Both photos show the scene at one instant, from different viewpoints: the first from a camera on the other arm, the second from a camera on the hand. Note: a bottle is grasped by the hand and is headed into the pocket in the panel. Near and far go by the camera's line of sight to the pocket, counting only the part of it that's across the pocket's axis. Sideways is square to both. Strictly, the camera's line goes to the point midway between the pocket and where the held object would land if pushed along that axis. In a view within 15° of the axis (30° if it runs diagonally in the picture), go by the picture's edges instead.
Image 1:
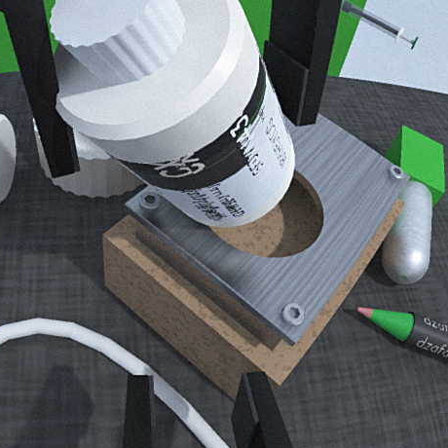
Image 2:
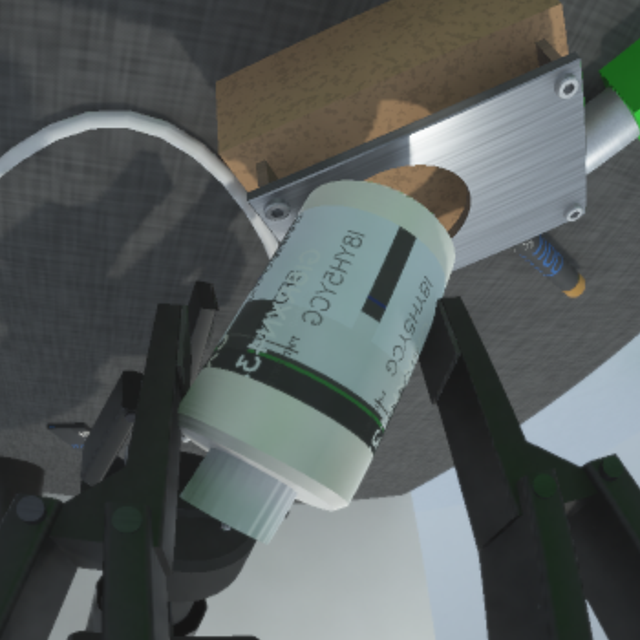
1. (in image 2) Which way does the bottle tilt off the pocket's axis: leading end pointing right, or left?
Right

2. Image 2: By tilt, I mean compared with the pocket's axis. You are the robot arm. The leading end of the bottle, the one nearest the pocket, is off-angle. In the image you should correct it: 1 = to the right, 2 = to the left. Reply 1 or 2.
2

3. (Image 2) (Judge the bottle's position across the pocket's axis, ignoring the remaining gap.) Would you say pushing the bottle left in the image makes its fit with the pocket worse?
Yes

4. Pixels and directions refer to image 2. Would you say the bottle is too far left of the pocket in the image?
Yes

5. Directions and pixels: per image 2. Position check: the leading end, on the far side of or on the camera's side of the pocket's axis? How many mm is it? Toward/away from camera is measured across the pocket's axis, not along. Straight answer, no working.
11.7 mm to the camera's side

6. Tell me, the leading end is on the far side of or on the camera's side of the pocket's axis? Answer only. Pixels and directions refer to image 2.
Camera's side
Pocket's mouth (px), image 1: (262, 201)
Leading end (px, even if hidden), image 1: (229, 164)
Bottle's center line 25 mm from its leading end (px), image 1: (203, 128)
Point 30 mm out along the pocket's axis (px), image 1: (289, 130)
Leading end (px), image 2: (380, 231)
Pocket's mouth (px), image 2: (399, 221)
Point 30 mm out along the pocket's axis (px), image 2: (429, 313)
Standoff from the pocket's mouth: 10.2 mm
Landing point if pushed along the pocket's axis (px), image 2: (371, 202)
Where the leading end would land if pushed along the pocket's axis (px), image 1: (223, 187)

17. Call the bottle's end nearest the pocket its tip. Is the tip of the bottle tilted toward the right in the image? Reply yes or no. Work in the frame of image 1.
yes

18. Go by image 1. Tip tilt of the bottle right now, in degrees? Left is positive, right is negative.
-18°
